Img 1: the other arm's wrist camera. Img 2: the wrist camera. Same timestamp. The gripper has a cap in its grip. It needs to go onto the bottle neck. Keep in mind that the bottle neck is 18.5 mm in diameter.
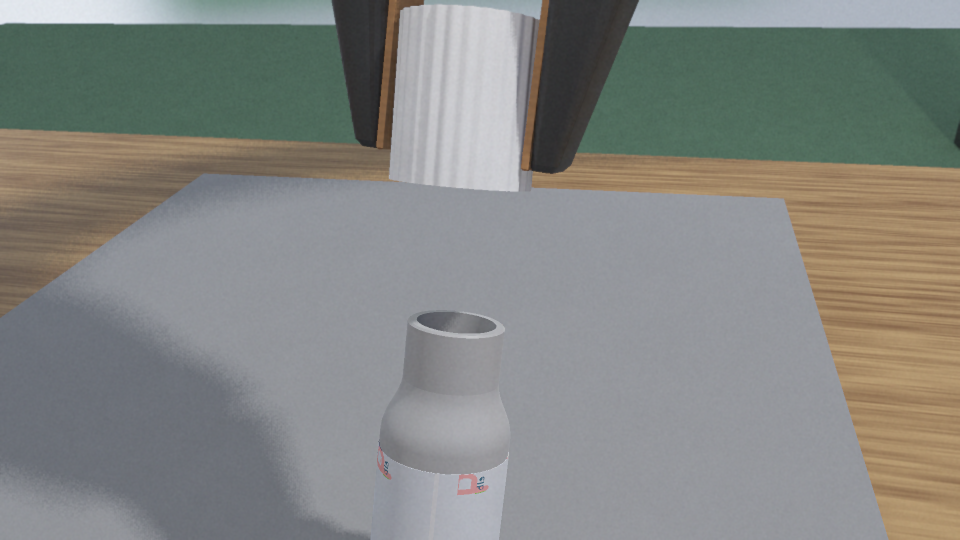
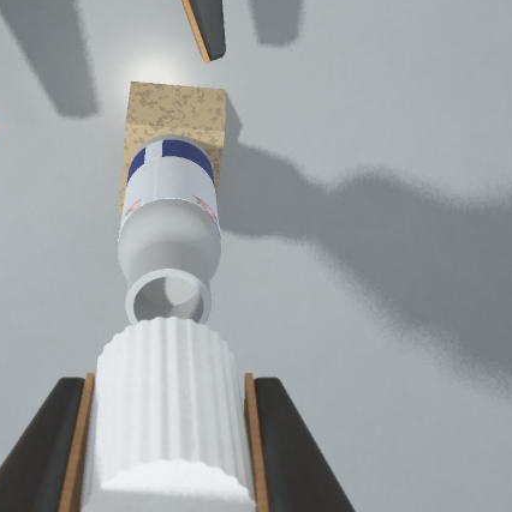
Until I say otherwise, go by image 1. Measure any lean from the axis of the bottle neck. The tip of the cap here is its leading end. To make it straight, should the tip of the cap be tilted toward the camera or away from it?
The tip should be tilted 2° away from the camera.

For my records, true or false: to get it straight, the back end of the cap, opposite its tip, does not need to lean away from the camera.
True

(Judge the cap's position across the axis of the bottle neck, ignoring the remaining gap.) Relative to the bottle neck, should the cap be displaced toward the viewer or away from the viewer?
Away from the viewer

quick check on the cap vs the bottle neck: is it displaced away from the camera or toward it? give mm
toward the camera, 5.3 mm

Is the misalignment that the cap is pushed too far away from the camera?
No

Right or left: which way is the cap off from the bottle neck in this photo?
It's off to the left.

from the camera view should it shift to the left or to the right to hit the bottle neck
to the right
